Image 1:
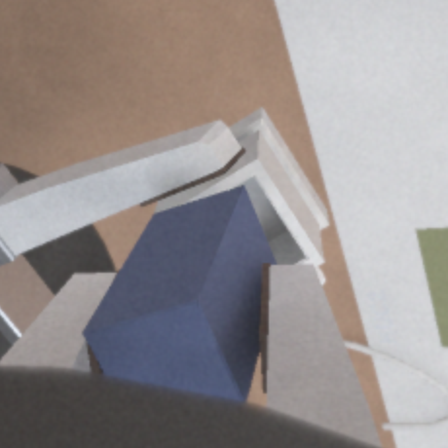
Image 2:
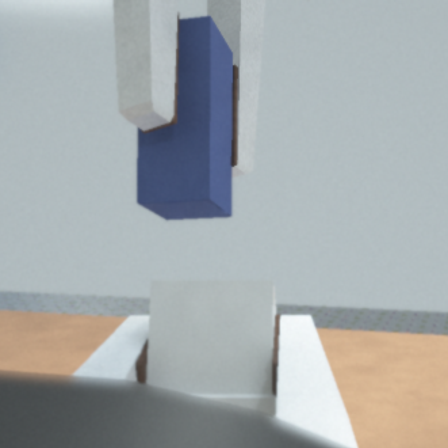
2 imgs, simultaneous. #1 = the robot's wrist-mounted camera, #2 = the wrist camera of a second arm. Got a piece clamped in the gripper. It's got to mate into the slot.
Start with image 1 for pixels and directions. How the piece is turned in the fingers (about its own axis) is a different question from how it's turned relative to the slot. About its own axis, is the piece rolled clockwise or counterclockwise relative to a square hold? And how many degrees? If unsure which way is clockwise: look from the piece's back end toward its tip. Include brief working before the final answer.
Across its tip, its midline runs from (173, 255) to (262, 228)
Square in the fingers, that would run from (169, 241) to (266, 242)
So it's rolled about 18° counterclockwise
=> Counterclockwise, 18 degrees
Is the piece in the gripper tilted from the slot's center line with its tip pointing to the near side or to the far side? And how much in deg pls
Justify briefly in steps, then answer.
If it were straight, the piece would be seen about 21° from end-on
It's seen about 27° from end-on
Its back end leans 27 - 21 = 6° to the far side, so its tip points to the near side
=> Near side, 6 degrees
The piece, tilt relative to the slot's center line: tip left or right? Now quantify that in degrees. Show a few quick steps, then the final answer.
Tip at (217, 241)
30 mm back along its center line: (173, 347)
If it were straight, that would be at (203, 331)
The difference has a component of 28.3 px left
At about 8.54 px/mm, that's 28.3 / 8.54 = 3.3 mm
Its back end leans asin(3.3 / 30) = 6° that way, so its tip points right
=> Right, 6 degrees
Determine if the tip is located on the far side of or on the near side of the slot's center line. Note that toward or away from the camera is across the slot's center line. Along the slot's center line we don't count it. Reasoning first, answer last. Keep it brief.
Image 1: tip at (217, 241), slot at (237, 243)
Image 2: tip at (186, 211), slot at (218, 295)
Let g be the gap along the axis, d the offset away from image 1's camera, and s the offset to the right in image 1
s ≈ -3.2 mm
In image 1 it looks 0.1 mm out along the axis: 0.35 g + 0.94 d + 0.03 s = 0.1
In image 2 it looks 16.3 mm out along the axis: 0.97 g + 0.17 d - 0.17 s = 16.3
Solving: g = 17.3 mm, d = -6.2 mm
=> Near side
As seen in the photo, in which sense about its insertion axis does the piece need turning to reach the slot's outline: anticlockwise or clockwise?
anticlockwise
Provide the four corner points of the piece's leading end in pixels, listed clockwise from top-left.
(153, 212), (244, 183), (280, 270), (192, 296)
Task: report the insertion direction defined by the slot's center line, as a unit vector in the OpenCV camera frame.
[-0.01, -0.40, 0.91]
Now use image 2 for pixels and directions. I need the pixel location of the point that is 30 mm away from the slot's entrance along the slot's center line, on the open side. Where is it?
(222, 148)
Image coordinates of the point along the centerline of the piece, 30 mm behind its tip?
(187, 61)
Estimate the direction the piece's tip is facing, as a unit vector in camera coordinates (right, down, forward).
[0.00, 1.00, -0.05]
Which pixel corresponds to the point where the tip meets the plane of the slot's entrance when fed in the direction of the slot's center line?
(183, 297)
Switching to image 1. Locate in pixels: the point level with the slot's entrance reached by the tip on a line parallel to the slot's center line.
(223, 204)
